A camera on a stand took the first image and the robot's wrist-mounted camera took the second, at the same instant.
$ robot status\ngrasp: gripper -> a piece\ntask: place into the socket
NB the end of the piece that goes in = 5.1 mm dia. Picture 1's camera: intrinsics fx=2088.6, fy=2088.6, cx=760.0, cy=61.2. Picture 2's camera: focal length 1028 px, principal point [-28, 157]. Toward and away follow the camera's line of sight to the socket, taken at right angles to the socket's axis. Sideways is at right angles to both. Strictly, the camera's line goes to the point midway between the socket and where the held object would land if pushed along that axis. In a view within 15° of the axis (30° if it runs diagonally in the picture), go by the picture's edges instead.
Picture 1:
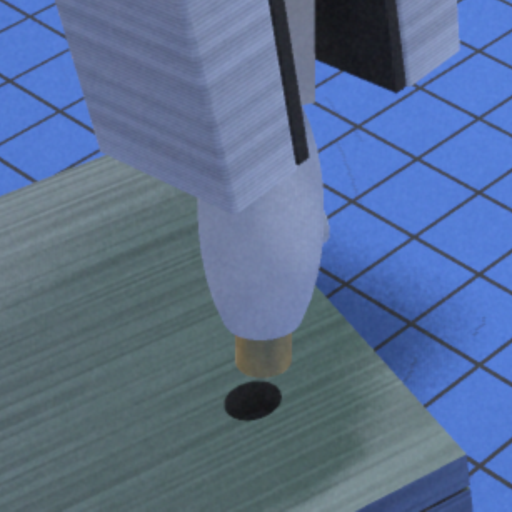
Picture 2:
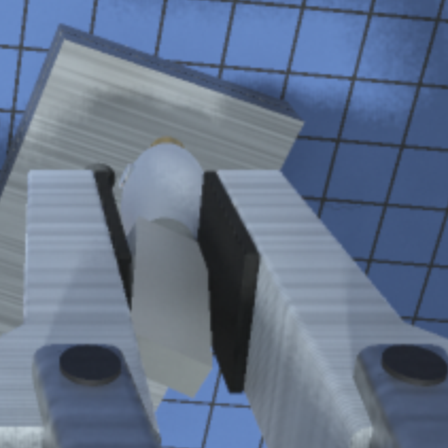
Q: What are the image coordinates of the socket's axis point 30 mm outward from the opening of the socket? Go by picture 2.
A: [123, 273]
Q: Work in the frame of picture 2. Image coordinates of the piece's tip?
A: [166, 152]
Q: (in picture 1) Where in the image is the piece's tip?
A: [263, 362]
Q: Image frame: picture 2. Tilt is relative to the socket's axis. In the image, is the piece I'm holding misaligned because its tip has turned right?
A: Yes
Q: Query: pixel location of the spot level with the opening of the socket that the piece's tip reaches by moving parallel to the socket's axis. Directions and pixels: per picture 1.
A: [287, 491]
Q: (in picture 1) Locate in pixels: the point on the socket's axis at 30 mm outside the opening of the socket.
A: [207, 167]
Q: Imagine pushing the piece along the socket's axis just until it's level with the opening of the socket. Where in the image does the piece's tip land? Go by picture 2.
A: [147, 110]
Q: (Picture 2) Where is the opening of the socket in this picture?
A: [97, 179]
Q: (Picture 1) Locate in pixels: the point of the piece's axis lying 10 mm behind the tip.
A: [262, 270]
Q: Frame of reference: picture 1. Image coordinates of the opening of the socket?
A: [252, 400]
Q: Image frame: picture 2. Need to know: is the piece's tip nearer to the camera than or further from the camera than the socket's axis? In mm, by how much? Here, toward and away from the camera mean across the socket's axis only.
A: 8.3 mm nearer
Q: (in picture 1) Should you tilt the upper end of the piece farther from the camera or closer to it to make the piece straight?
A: closer
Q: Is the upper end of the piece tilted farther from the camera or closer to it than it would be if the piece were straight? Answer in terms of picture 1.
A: farther
